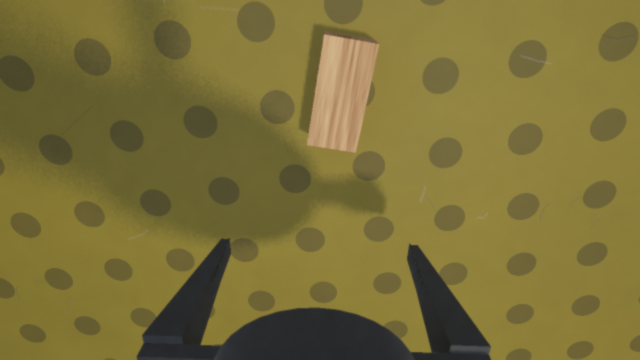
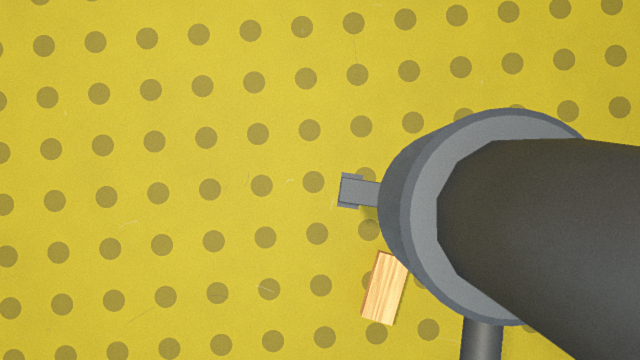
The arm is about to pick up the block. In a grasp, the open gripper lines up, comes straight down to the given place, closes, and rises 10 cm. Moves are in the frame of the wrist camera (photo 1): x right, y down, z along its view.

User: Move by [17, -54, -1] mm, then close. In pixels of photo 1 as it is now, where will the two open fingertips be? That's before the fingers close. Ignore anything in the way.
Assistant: [267, 126] and [446, 132]

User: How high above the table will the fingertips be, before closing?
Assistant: 11 mm

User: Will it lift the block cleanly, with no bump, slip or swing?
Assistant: Yes.

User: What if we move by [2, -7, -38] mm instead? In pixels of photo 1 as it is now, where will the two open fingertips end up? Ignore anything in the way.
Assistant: [212, 243] and [437, 251]

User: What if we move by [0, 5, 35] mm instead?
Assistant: [245, 243] and [393, 248]

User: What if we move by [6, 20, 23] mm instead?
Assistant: [251, 277] and [408, 282]

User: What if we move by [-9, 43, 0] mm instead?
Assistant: [211, 340] and [388, 346]
